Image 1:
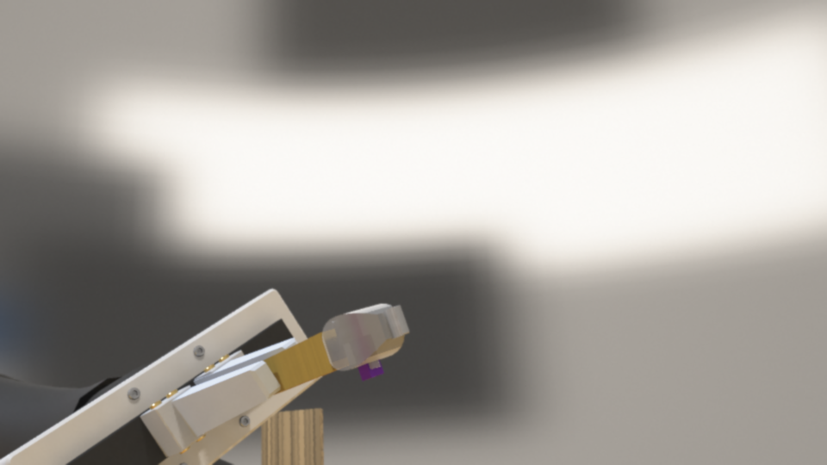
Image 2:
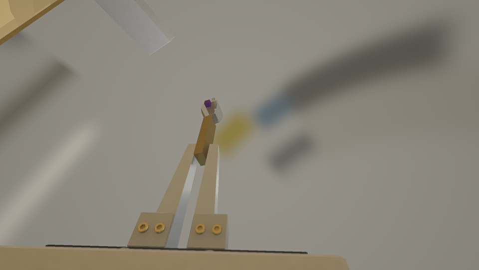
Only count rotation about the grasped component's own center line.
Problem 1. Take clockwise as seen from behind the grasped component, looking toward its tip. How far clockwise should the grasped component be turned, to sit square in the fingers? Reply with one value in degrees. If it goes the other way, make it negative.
17.0
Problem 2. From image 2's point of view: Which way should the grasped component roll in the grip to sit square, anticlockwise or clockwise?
clockwise
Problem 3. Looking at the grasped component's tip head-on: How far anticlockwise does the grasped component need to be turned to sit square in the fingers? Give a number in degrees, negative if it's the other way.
17.0
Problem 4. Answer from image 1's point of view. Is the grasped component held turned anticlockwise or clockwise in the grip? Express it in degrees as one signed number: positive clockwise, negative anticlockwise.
17.0
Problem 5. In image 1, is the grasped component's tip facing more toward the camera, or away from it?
toward
